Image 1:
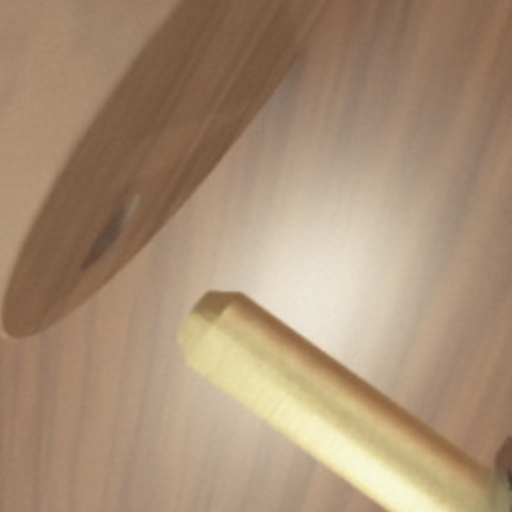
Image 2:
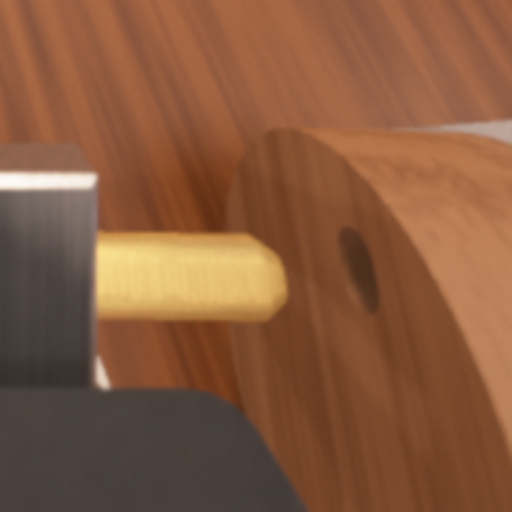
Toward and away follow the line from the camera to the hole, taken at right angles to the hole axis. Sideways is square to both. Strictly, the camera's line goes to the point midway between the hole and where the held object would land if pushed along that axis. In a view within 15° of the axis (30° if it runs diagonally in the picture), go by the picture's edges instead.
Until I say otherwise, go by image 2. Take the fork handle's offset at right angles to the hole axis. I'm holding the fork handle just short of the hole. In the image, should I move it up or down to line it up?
up
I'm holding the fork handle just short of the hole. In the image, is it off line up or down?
down
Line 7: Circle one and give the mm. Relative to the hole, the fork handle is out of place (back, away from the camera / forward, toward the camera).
Forward, toward the camera, 5 mm
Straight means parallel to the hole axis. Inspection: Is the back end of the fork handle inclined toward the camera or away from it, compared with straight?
The back end is inclined 3.7° toward the camera.
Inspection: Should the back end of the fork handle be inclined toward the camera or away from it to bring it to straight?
The back end should be inclined 3.7° away from the camera.
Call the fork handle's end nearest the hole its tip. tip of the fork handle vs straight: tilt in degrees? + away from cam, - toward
+3.7°
